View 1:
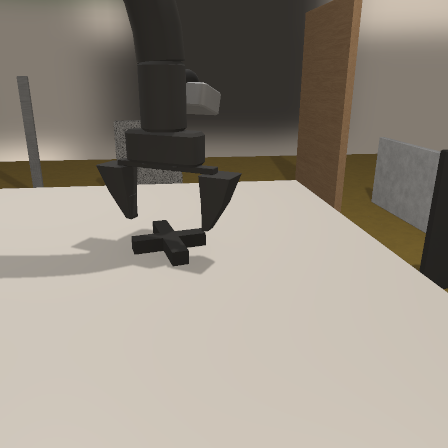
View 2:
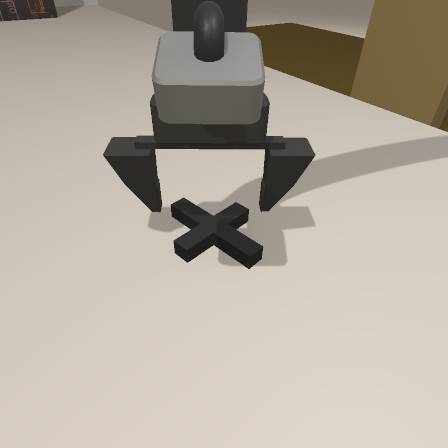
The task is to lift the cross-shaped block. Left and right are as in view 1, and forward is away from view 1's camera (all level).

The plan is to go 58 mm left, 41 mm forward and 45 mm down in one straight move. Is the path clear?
No.
